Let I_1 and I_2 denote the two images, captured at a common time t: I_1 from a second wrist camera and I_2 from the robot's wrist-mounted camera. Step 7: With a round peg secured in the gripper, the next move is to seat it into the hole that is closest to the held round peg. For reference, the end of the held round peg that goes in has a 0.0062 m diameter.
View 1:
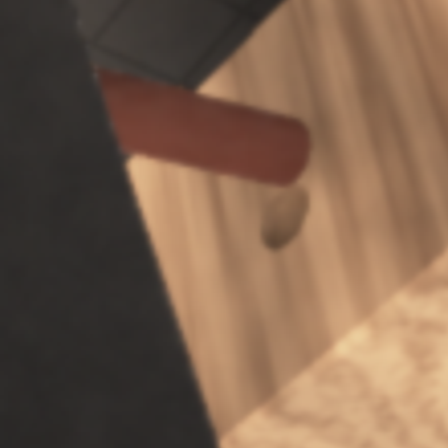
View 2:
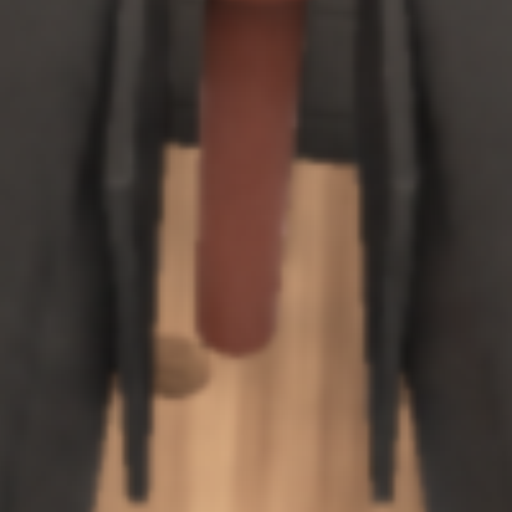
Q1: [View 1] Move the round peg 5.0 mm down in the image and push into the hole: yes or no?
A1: No. Tilt the round peg's rear end 10° up in the image and 9° away from the camera, pivoting on its tip. Then make that move, and guide it straight in.
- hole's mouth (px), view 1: (284, 216)
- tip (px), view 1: (286, 152)
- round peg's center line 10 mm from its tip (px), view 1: (198, 131)
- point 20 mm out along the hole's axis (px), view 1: (103, 127)
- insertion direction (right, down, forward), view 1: [0.83, 0.44, 0.33]
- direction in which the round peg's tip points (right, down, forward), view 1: [0.85, 0.25, 0.47]
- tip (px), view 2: (235, 321)
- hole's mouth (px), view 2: (170, 366)
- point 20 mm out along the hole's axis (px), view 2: (196, 175)
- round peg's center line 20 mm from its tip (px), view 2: (244, 174)
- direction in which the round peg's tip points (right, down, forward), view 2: [-0.10, 0.69, 0.72]
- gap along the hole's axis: 3.2 mm
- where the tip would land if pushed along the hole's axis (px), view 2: (230, 348)
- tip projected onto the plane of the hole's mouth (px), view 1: (313, 165)
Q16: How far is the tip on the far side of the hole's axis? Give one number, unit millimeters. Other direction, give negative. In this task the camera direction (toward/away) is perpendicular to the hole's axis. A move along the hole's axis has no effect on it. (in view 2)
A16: +2.7
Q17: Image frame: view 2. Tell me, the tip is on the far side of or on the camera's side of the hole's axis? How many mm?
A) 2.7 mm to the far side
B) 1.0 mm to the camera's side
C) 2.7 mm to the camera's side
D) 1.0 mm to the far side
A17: A
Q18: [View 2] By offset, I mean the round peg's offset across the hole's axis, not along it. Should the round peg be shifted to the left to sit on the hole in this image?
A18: Yes
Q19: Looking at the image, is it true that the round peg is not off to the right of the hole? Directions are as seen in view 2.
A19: No
